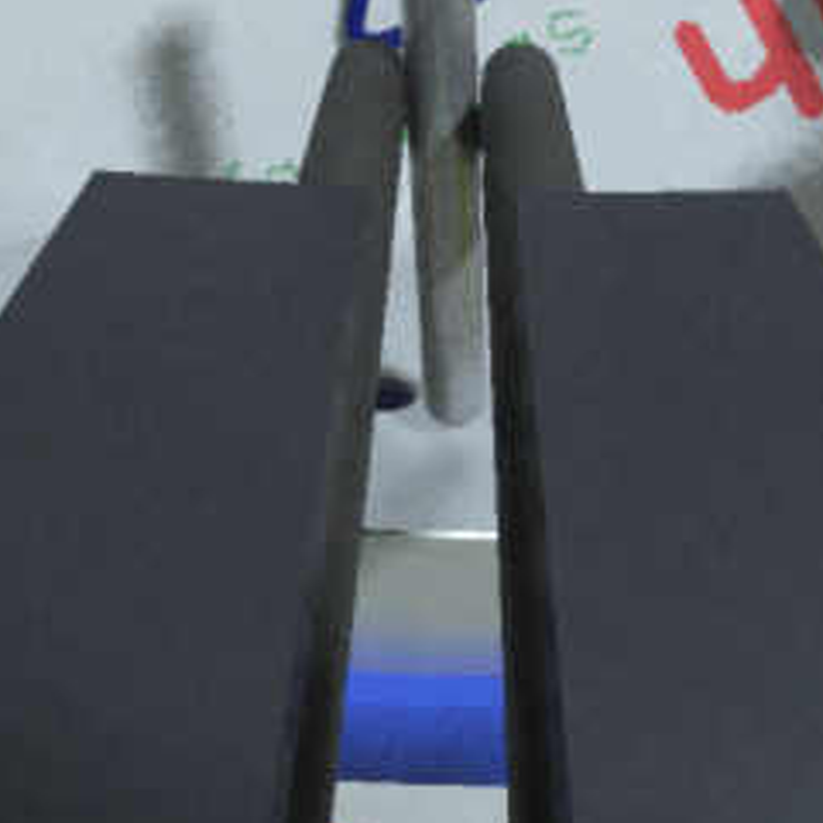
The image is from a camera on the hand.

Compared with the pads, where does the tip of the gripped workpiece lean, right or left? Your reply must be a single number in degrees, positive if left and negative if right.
-4
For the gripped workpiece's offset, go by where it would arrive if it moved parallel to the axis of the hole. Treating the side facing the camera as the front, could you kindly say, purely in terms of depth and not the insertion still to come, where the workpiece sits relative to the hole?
In front of it
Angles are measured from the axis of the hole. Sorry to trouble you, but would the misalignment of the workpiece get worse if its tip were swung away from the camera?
Yes
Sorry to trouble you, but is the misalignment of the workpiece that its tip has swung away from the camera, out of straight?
Yes
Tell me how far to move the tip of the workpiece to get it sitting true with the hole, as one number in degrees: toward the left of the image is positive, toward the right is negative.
4°
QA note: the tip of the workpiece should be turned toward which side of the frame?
Left
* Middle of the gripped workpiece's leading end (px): (456, 420)
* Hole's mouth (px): (384, 389)
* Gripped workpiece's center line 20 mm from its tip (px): (449, 269)
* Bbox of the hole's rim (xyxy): [354, 372, 414, 407]
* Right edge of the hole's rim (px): (415, 390)
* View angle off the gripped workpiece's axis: 48°
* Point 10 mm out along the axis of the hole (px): (385, 317)
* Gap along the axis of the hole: 2.6 mm
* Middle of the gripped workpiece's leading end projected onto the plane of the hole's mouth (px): (455, 438)
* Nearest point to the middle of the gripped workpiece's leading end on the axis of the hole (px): (384, 371)
